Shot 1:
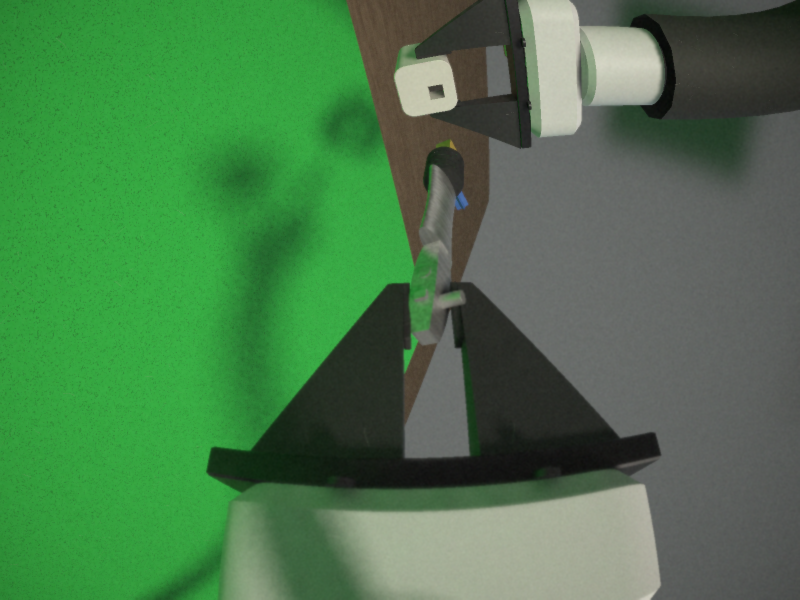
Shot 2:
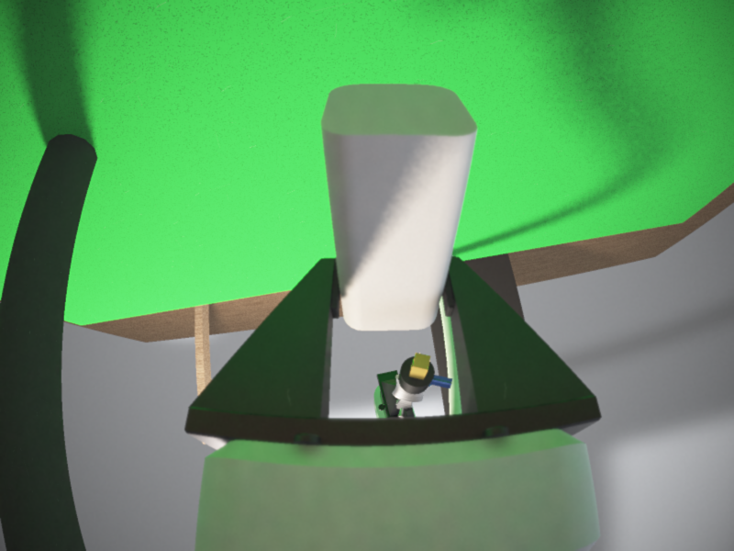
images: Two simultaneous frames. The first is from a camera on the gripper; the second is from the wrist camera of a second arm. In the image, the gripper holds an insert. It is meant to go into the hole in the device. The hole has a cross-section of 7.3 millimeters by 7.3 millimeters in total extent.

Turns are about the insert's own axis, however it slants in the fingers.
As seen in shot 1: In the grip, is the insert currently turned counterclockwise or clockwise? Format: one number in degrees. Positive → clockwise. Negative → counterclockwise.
-28
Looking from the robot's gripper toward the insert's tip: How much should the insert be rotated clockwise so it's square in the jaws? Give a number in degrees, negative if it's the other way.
28
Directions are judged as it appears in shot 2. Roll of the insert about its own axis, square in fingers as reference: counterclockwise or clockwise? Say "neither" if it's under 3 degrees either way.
clockwise
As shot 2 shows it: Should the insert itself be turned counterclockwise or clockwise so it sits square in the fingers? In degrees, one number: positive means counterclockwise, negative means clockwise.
28
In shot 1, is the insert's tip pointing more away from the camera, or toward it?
away
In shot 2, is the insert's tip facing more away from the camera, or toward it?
toward
